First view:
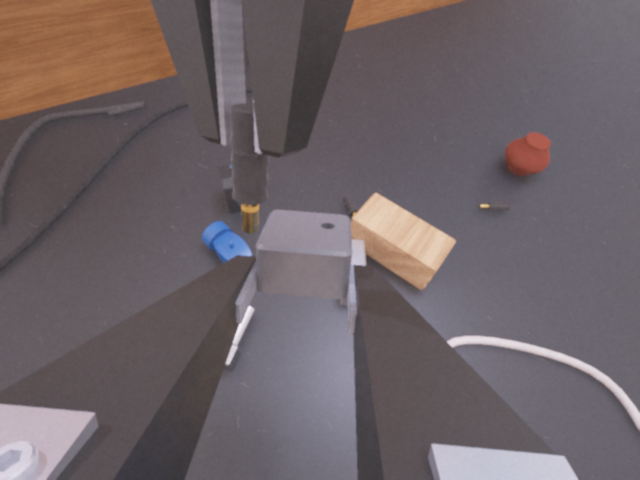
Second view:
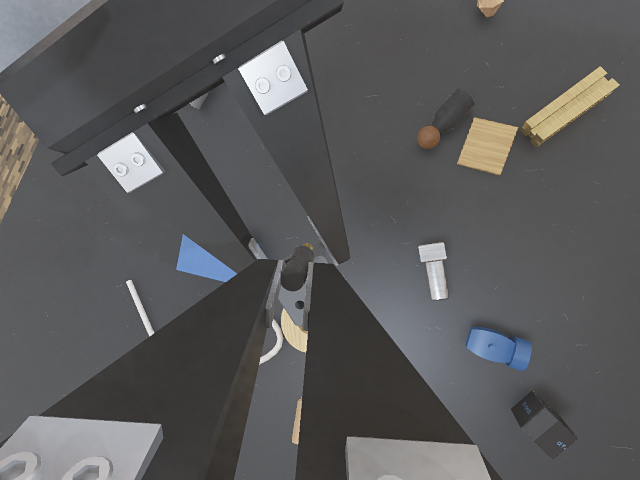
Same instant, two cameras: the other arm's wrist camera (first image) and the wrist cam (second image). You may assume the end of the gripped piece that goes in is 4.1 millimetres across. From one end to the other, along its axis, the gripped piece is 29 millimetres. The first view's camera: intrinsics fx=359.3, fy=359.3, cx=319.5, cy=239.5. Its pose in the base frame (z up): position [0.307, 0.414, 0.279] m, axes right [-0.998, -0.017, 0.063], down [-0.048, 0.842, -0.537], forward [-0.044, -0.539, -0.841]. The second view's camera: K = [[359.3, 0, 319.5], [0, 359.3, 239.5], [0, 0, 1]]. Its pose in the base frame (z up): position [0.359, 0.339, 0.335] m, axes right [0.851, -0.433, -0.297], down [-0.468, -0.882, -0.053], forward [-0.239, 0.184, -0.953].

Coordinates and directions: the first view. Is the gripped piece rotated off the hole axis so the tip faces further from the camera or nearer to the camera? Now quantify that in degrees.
further, 6°
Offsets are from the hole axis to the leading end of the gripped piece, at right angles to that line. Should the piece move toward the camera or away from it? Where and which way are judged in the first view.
away
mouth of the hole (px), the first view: [327, 225]
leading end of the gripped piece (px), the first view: [250, 229]
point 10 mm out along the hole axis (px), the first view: [330, 197]
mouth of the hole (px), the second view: [299, 305]
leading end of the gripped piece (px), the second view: [307, 247]
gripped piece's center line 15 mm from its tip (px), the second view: [300, 262]
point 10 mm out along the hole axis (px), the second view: [297, 318]
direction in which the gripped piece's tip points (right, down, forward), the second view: [0.13, -0.33, 0.94]
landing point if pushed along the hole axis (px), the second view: [309, 237]
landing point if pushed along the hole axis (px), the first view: [251, 263]
